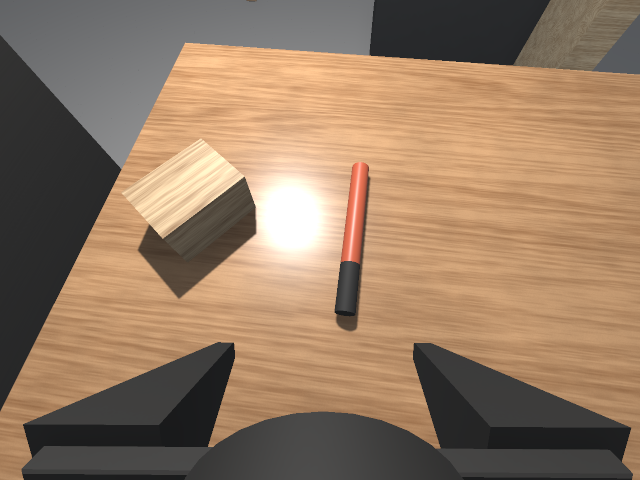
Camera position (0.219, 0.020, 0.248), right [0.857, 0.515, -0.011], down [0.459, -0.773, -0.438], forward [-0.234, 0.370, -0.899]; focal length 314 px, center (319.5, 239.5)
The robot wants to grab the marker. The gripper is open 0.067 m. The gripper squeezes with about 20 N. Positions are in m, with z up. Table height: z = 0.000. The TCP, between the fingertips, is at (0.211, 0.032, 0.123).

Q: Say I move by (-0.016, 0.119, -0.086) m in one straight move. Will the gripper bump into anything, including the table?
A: No
